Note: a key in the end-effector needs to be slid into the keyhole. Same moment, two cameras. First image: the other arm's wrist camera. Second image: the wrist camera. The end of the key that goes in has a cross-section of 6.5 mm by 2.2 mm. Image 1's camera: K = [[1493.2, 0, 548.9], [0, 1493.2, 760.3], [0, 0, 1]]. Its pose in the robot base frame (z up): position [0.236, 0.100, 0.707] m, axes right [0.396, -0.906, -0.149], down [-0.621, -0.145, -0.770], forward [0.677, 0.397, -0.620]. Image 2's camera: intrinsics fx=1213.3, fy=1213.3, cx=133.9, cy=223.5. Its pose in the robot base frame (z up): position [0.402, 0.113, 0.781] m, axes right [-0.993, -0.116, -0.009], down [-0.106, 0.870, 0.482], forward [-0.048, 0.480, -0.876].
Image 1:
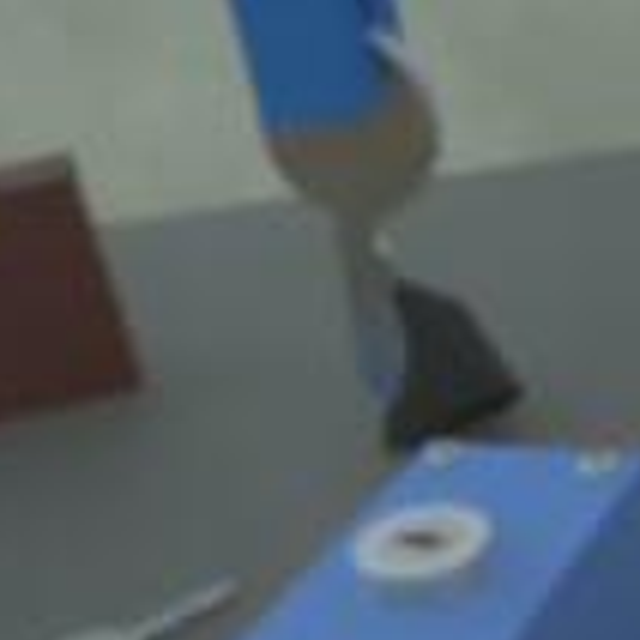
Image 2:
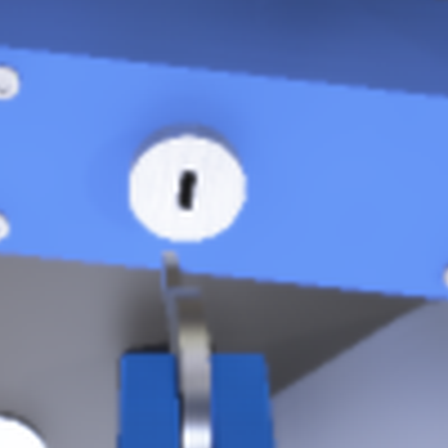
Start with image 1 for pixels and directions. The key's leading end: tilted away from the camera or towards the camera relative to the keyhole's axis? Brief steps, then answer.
If it were straight, the key would be seen about 66° from end-on
It's seen about 61° from end-on
Its tail end leans 66 - 61 = 5° towards the camera, so its leading end points away from the camera
Final answer: Away
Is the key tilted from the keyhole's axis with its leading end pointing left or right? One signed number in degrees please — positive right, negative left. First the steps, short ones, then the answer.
Leading end at [390, 398]
30 mm back along its center line: [355, 167]
If it were straight, that would be at [335, 162]
The difference has a component of 18.1 px right
At about 8.61 px/mm, that's 18.1 / 8.61 = 2.1 mm
Its tail end leans asin(2.1 / 30) = 4° that way, so its leading end points left
Final answer: -4
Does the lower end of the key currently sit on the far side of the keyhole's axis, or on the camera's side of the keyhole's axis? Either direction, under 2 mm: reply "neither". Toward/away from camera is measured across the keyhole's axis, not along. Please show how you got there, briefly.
Image 1: leading end at [390, 398], keyhole at [420, 540]
Image 2: leading end at [167, 257], keyhole at [186, 190]
Let g be the gap along the axis, d the offset away from image 1's camera, and s the offset to the right in image 1
s ≈ 0.4 mm
In image 1 it looks 18.5 mm out along the axis: 0.87 g + 0.49 d = 18.5
In image 2 it looks -3.4 mm across the axis (right is positive): -0.92 d - 0.39 s = -3.4
Solving: g = 19.3 mm, d = 3.5 mm
Final answer: Far side
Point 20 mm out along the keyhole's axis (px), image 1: [388, 405]
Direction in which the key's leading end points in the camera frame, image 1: [0.06, 0.72, 0.69]
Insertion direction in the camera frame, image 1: [0.15, 0.77, 0.62]
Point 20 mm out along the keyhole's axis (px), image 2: [190, 252]
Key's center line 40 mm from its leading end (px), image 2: [192, 398]
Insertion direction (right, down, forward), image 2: [0.01, -0.48, 0.88]
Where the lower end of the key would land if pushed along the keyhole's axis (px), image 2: [166, 197]
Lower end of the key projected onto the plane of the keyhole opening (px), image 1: [420, 527]
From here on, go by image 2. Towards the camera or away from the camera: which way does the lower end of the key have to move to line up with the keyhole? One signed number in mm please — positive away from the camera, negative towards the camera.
-1.1
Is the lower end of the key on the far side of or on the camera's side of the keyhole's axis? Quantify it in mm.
Far side, 1.1 mm
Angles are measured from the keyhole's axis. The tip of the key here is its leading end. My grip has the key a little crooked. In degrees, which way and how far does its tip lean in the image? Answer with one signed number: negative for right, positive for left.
4°
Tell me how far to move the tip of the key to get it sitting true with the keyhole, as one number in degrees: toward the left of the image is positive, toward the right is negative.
-4°
